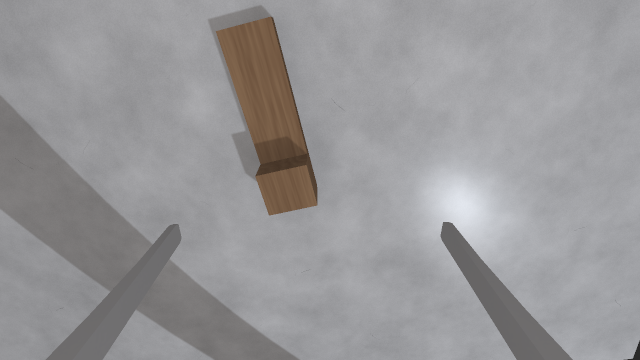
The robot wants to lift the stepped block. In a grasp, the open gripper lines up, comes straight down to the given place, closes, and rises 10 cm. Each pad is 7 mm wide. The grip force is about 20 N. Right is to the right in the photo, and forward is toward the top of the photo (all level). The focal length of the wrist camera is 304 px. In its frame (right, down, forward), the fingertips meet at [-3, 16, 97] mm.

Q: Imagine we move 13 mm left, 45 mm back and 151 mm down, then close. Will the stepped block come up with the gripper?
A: Yes

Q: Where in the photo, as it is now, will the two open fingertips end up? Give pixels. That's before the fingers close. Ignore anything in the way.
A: [248, 172] and [348, 172]

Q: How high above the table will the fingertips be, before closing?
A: 18 mm

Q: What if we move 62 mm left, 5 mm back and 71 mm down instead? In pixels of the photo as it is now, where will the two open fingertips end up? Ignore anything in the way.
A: [118, 163] and [274, 162]

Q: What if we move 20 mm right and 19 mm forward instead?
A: [237, 177] and [520, 175]
